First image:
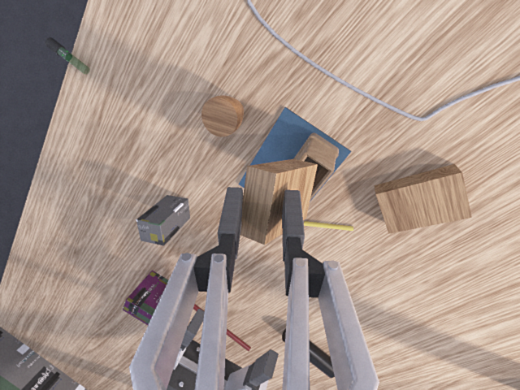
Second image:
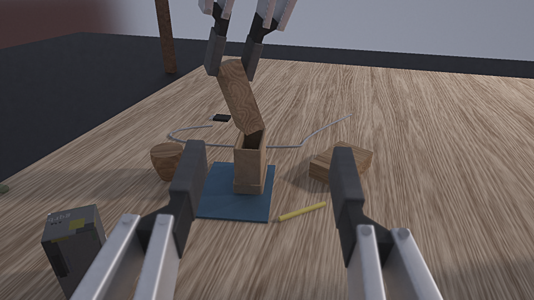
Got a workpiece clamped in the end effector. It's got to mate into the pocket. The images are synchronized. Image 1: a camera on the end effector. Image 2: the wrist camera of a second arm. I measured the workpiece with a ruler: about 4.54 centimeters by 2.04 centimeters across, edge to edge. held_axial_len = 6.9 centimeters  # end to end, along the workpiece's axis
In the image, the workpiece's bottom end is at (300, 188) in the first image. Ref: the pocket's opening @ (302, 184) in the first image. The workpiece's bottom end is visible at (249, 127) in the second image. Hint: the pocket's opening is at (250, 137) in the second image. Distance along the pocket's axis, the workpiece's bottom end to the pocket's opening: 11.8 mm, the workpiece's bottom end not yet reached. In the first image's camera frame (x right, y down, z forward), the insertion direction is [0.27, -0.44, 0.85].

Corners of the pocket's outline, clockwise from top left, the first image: (307, 156), (328, 171), (297, 209), (278, 196)
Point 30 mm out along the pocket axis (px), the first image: (296, 200)
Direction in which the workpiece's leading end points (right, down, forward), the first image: [0.51, -0.17, 0.84]
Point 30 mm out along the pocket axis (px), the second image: (250, 111)
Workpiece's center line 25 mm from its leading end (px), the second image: (241, 104)
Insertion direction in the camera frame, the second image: [-0.01, 0.87, 0.49]
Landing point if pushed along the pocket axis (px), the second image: (250, 137)
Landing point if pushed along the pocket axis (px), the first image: (302, 182)
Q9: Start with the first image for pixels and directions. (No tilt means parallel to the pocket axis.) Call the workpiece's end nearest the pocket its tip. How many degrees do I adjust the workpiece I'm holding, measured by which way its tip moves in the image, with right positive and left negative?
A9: -18°
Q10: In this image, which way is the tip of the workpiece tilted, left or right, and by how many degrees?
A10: Right, 18 degrees
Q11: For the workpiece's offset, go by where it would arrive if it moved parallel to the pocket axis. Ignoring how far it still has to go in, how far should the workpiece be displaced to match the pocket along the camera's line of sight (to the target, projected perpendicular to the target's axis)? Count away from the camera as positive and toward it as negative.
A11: +2 mm
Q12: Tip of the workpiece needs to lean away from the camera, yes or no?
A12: No
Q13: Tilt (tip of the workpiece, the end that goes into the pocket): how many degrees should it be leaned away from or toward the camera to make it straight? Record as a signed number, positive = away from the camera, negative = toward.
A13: -10°
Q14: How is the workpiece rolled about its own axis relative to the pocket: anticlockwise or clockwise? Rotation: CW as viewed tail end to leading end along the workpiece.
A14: Anticlockwise
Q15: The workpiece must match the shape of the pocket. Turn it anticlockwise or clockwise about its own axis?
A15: Clockwise
